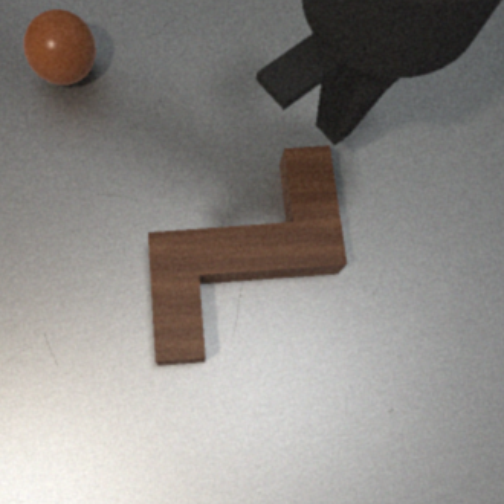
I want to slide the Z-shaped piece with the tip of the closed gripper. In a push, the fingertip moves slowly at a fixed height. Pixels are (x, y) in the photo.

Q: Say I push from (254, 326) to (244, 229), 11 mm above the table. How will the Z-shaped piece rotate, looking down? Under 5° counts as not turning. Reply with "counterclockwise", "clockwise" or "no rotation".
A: no rotation
